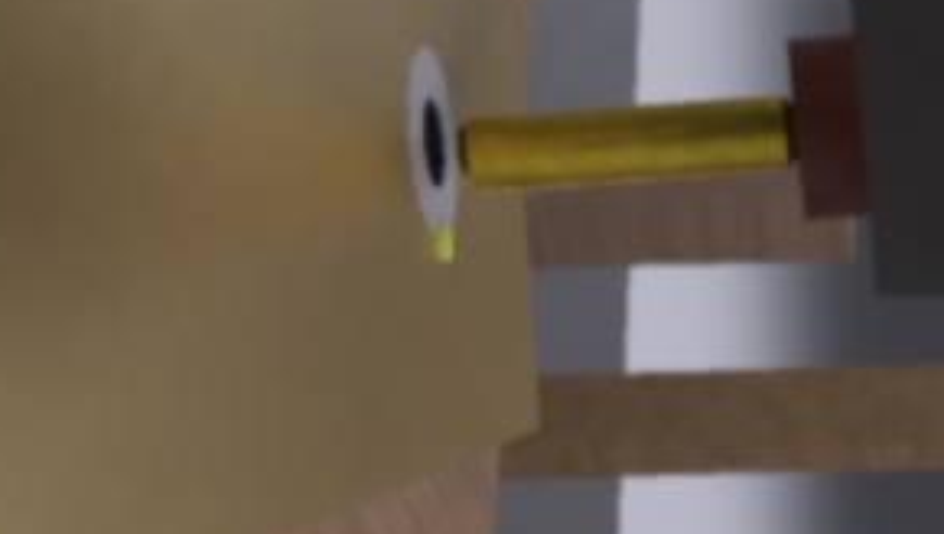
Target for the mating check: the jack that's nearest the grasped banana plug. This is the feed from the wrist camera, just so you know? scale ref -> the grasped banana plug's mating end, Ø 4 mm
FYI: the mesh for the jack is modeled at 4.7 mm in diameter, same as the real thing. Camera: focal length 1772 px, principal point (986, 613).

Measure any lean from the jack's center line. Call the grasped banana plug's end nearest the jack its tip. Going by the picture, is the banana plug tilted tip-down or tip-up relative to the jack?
tip-down
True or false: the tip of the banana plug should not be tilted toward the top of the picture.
False
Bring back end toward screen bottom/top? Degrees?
Toward screen bottom, 3°
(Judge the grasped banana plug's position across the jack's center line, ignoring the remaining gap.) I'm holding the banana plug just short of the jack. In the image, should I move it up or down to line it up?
up
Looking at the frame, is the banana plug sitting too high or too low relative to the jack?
Too low
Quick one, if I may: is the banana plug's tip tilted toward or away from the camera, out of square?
Toward
